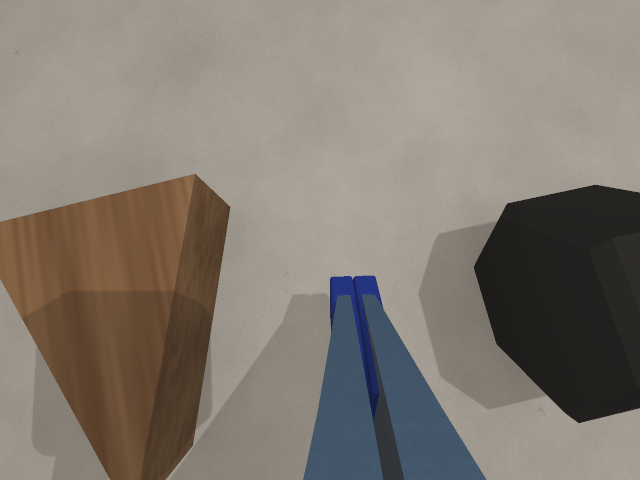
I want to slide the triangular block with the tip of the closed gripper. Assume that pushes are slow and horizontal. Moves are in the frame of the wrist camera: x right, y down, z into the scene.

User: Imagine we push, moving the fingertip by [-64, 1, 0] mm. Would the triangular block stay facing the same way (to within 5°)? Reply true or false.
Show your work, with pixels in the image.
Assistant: The push goes from [351, 294] to [137, 297].
In the image, it goes mostly left.
The center of mass is at [138, 294]. Projected to the push's height, it's at [125, 295].
The push's line passes through the center of mass.
Pushing left, through the center of mass, slides it with almost no turn.
Answer: true

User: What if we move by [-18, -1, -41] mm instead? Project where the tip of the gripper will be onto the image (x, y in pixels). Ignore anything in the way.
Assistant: [269, 335]

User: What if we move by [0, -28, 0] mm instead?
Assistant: [351, 201]

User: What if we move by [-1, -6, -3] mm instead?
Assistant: [348, 276]
